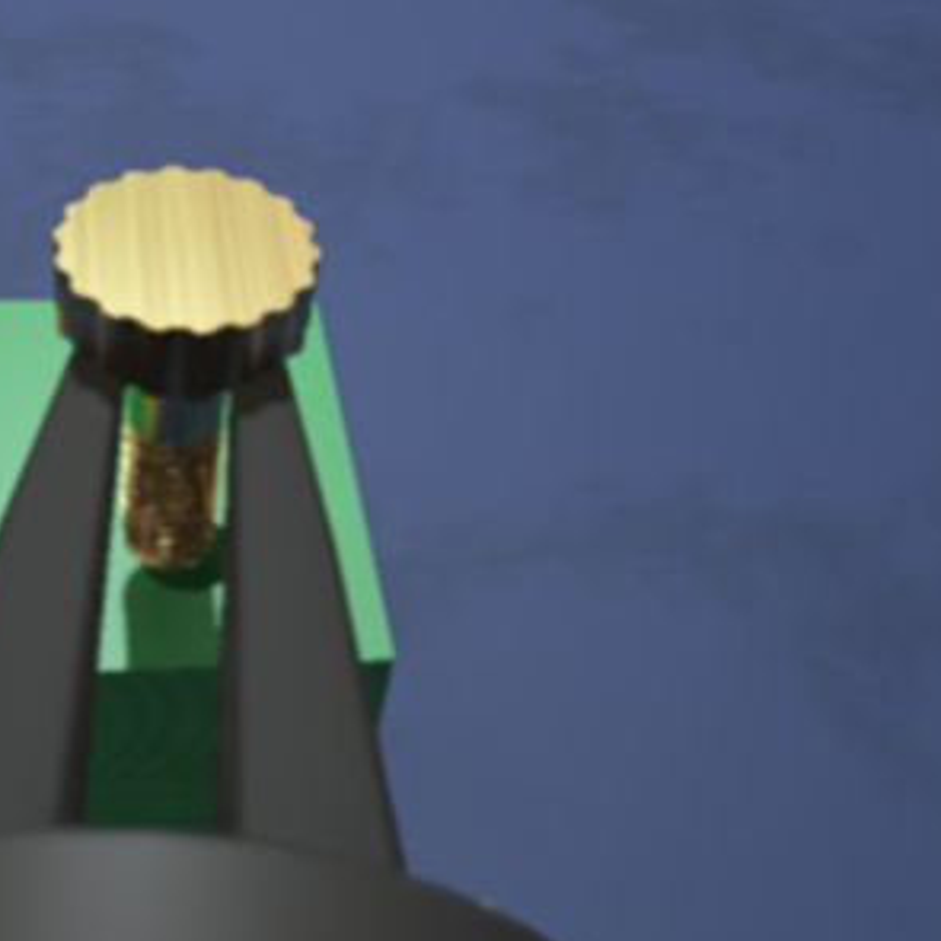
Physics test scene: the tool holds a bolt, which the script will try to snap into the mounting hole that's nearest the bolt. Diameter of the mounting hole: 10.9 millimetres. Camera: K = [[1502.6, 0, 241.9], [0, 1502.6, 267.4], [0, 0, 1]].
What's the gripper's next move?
Move the bolt 2.4 mm right and 2.3 mm away from the camera. Then guide it straight in.
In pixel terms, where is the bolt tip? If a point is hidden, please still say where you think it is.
(167, 535)
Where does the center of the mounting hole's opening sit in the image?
(188, 552)
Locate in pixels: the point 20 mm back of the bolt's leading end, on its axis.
(176, 399)
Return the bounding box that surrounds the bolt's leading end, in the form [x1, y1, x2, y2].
[123, 502, 212, 570]
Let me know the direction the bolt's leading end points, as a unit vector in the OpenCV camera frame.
[-0.08, 0.78, 0.62]
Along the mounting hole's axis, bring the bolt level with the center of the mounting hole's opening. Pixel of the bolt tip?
(165, 567)
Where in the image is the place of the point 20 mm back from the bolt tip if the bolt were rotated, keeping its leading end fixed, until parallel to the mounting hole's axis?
(176, 399)
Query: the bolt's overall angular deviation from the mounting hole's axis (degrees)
0
